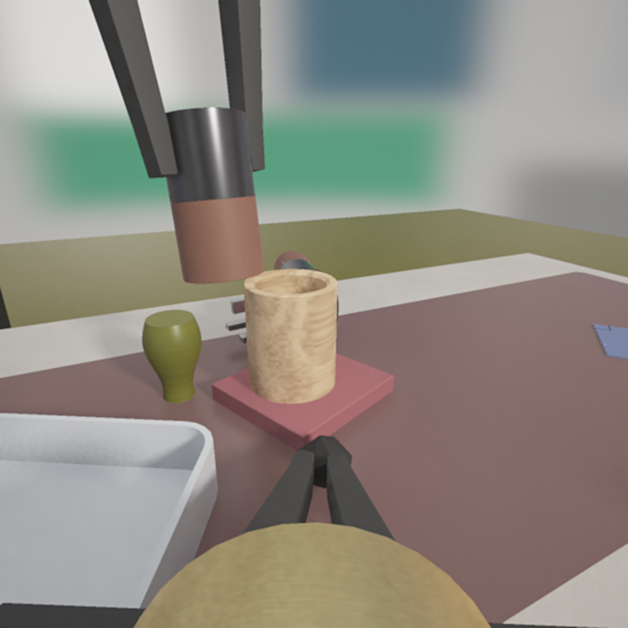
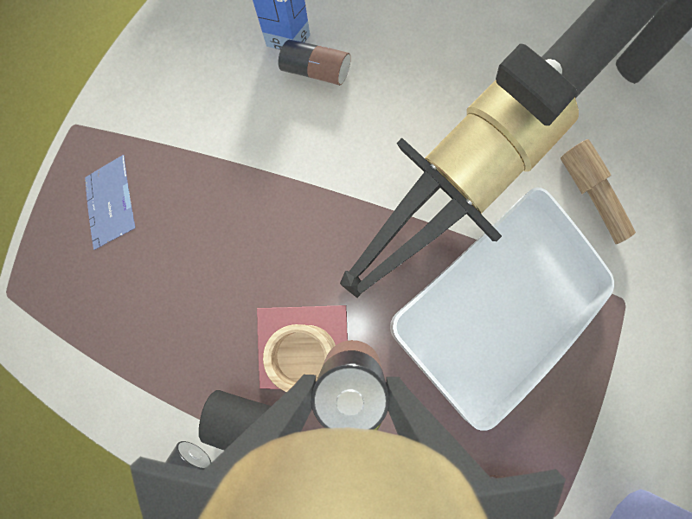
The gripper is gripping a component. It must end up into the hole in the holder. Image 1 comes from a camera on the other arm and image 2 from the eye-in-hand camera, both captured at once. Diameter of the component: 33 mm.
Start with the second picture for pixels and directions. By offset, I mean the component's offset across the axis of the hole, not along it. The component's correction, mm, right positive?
-33.7 mm

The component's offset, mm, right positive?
33.7 mm

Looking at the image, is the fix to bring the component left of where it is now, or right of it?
The fix is to bring it left.

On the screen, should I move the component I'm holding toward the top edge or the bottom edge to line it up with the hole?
top

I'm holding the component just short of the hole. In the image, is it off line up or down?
down

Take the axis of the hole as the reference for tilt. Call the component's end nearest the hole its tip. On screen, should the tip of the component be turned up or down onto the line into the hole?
down
